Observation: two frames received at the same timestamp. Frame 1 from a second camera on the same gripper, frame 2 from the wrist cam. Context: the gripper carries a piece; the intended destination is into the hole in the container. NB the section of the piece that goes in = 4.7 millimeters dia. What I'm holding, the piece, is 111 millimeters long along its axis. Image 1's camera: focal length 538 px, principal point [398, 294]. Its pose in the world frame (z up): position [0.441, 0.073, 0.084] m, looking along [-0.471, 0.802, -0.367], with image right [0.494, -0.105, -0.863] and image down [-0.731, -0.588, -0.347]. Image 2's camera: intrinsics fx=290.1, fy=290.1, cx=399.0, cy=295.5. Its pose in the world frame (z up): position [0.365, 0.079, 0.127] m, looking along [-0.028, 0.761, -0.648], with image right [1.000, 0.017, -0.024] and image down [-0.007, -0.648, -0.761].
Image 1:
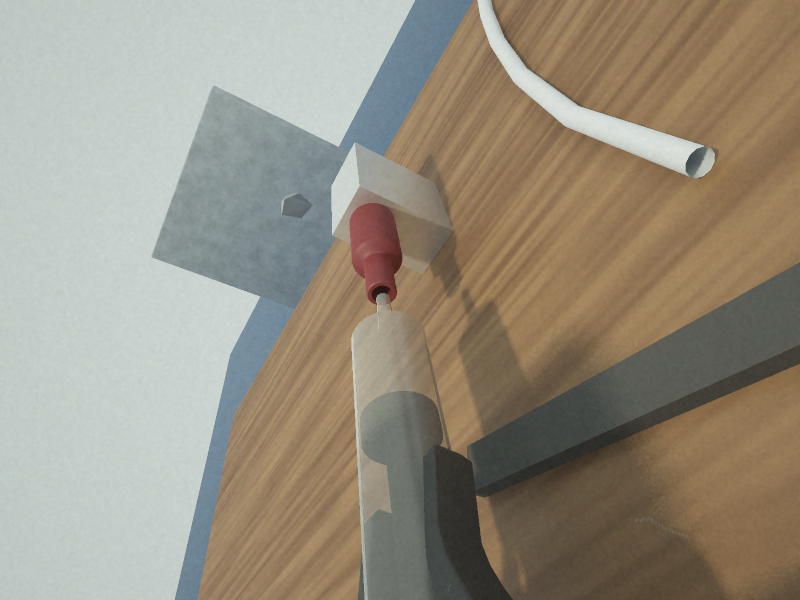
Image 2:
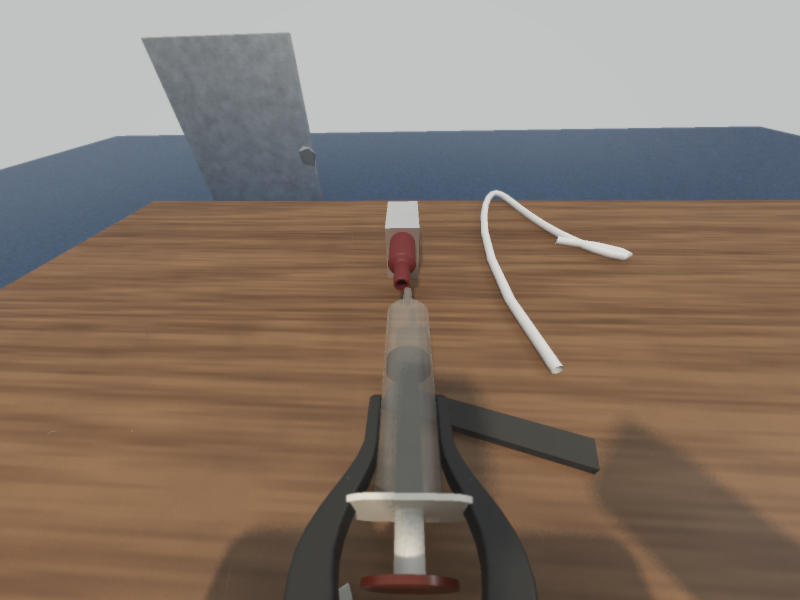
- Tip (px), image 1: [383, 298]
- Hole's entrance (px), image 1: [381, 294]
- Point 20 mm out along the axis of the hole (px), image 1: [387, 337]
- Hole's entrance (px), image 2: [401, 284]
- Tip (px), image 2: [407, 290]
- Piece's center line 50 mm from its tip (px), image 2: [408, 370]
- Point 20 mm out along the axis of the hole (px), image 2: [401, 309]
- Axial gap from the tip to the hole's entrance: 7 mm
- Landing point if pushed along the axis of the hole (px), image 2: [407, 281]
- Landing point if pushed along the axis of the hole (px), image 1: [381, 283]

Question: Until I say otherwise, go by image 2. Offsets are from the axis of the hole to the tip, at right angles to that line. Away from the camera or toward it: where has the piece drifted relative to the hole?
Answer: Toward it

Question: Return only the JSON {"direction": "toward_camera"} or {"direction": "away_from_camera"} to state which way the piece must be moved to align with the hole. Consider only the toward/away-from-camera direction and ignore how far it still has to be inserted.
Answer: {"direction": "away_from_camera"}
